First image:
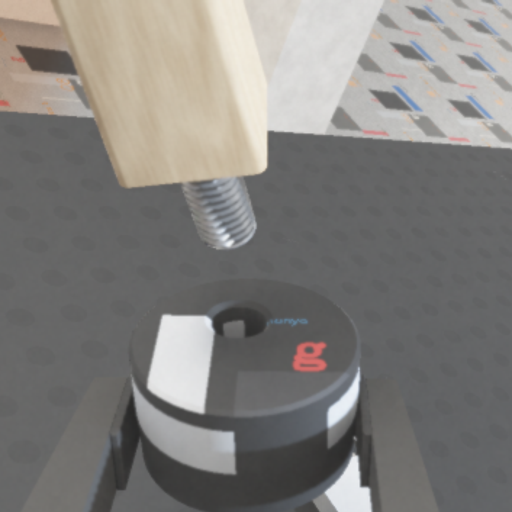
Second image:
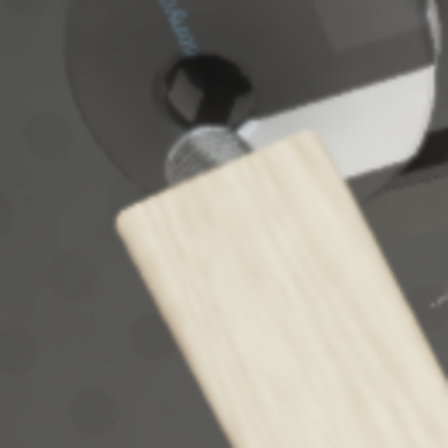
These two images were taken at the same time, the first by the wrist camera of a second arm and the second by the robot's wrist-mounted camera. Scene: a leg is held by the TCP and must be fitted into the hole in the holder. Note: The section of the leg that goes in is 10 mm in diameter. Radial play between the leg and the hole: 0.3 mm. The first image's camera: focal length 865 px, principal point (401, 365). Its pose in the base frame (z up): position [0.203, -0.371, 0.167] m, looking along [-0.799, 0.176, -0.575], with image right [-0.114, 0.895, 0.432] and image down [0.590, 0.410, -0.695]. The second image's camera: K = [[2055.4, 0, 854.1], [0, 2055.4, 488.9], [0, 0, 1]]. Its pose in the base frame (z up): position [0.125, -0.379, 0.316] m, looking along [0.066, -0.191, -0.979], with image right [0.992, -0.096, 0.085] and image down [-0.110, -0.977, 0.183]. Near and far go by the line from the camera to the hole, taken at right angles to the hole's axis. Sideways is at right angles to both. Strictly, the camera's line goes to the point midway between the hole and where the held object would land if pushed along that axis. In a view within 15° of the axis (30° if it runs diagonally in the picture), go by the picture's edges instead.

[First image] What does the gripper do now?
Tilt the leg's rear end 11 deg to the right and 16 deg further from the camera, pivoting on its tip. Move the leg 1.2 mm to the right and 2.8 mm further from the camera. Then slide it straight in.
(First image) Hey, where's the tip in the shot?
(228, 230)
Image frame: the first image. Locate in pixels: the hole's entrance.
(239, 318)
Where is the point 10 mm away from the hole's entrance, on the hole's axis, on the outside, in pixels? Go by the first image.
(237, 273)
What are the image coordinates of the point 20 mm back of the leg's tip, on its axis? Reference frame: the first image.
(198, 139)
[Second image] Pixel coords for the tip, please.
(211, 166)
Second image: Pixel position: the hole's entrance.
(207, 99)
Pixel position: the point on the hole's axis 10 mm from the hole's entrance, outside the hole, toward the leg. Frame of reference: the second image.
(195, 131)
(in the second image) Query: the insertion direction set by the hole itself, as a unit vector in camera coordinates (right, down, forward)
[-0.13, -0.52, 0.84]
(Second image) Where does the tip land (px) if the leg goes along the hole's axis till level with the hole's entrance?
(234, 98)
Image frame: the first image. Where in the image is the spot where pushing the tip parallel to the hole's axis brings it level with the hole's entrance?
(233, 327)
